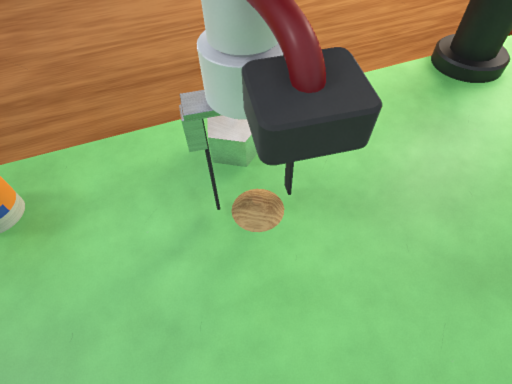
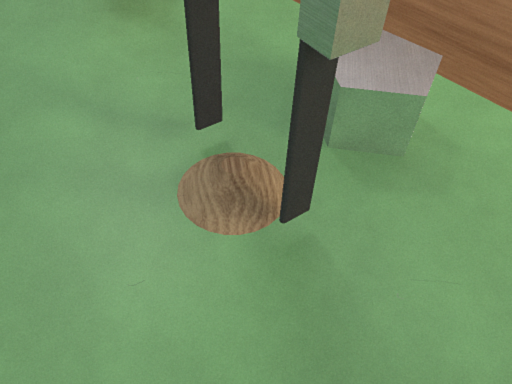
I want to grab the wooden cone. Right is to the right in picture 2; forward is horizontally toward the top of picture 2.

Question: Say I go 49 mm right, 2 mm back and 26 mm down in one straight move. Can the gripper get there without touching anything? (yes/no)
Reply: no
